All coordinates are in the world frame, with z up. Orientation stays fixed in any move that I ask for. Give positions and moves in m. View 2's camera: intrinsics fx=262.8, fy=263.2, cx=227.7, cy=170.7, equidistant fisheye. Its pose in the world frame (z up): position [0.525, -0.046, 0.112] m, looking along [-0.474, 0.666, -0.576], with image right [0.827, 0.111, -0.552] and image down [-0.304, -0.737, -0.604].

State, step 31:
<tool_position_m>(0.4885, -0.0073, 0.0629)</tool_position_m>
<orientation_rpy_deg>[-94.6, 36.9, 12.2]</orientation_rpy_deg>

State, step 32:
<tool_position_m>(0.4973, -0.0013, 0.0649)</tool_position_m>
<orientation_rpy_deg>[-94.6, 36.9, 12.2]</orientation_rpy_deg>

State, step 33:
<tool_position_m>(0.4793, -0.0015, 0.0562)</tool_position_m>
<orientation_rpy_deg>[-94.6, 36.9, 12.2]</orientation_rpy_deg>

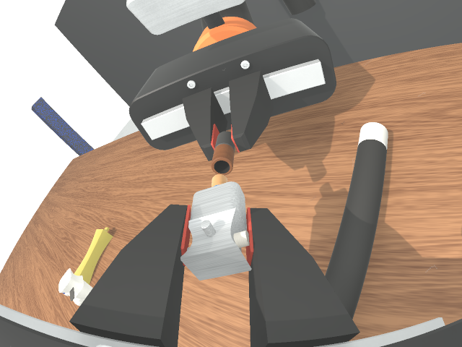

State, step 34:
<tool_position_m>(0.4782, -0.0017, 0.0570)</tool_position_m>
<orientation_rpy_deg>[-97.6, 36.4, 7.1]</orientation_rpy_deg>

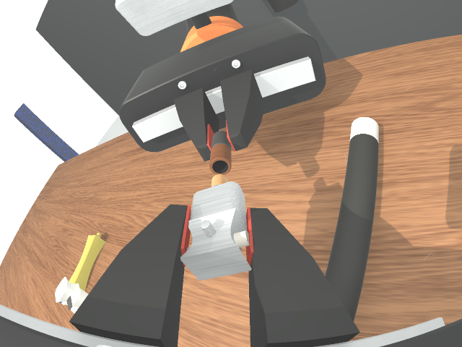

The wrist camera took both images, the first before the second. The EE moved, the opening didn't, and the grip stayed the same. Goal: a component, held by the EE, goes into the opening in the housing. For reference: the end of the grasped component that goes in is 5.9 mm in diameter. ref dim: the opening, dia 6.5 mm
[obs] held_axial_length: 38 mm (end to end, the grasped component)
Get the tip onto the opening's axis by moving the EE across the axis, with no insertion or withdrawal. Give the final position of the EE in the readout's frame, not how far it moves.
(0.4782, -0.0017, 0.0570)
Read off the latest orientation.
[-97.6, 36.4, 7.1]
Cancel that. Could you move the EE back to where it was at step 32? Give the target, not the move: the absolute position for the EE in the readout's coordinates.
(0.4973, -0.0013, 0.0649)
